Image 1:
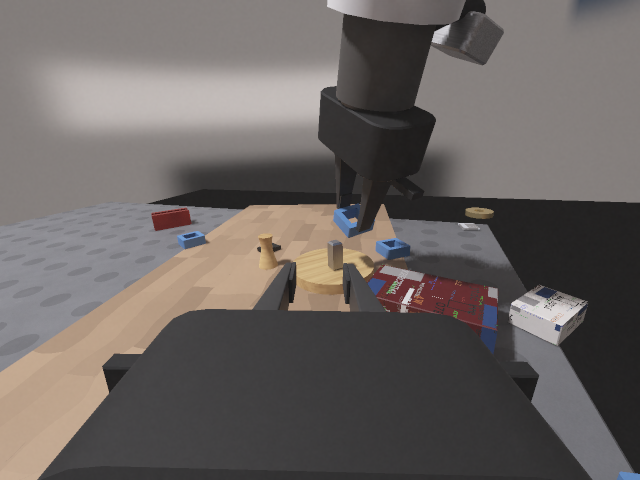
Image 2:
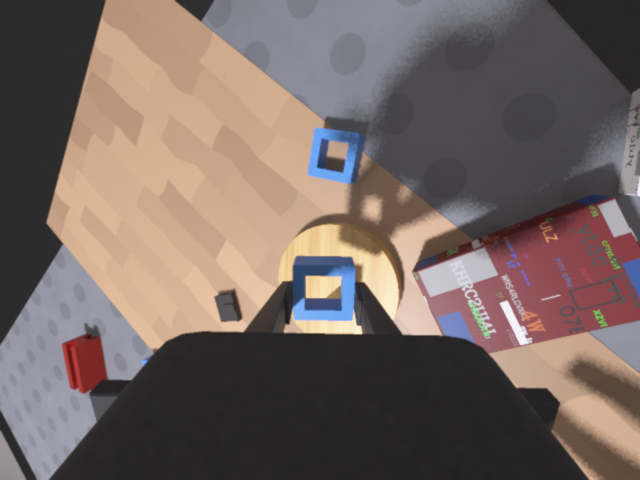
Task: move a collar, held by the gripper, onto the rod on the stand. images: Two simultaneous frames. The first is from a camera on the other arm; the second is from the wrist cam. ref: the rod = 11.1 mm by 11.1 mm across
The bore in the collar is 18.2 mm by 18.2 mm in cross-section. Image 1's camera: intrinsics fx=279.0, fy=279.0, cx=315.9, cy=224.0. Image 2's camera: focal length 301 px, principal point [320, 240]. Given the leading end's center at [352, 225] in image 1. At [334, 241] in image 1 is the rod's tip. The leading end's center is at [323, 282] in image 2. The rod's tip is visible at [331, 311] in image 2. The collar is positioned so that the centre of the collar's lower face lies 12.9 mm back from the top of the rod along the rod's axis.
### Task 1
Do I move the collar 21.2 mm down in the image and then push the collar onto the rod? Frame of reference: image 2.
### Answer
Not yet. Swing the collar's rear end 23° left and 6° up in the image, pivoting on its leading end. Then make that move, and push it straight on.
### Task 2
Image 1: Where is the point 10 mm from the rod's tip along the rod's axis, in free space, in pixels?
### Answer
[334, 231]
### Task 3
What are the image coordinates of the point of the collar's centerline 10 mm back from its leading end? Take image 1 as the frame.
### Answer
[354, 217]
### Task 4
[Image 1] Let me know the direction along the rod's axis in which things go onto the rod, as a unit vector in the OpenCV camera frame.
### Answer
[0.05, 0.95, 0.30]
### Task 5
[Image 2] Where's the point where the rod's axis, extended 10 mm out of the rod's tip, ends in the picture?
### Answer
[324, 318]
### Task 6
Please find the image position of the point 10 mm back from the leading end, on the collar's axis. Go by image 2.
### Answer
[323, 291]
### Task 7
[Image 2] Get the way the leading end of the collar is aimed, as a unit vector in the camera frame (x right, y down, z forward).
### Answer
[0.02, -0.29, 0.96]
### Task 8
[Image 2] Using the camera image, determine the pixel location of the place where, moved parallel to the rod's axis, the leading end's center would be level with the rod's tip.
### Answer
[332, 275]
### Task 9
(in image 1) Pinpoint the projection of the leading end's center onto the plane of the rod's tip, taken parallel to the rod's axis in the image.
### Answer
[352, 237]
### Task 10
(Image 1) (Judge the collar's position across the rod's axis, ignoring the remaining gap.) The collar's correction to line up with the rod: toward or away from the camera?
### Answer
Toward
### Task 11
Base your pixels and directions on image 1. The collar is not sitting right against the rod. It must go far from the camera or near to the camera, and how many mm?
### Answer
Near to the camera, by 11.6 mm.
